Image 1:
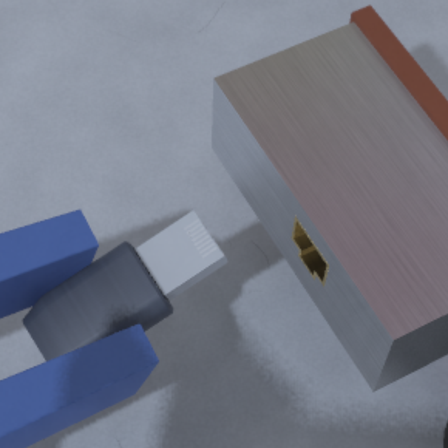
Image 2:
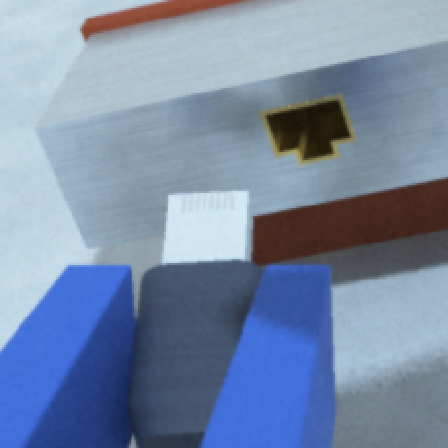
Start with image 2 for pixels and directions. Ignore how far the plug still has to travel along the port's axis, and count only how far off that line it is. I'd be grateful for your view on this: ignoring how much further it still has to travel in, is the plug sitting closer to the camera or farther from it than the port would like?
farther

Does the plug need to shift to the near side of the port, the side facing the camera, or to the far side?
near

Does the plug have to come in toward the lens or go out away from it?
in

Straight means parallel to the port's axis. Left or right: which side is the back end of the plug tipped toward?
Right

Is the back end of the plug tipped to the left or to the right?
right

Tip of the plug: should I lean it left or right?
Right.

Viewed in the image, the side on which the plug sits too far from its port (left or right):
Left

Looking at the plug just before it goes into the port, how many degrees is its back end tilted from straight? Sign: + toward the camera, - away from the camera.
-14°

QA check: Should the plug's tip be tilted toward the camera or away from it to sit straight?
The tip should be tilted 14° away from the camera.

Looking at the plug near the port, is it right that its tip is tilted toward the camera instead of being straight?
Yes

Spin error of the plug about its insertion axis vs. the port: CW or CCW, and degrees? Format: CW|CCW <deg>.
CW 13
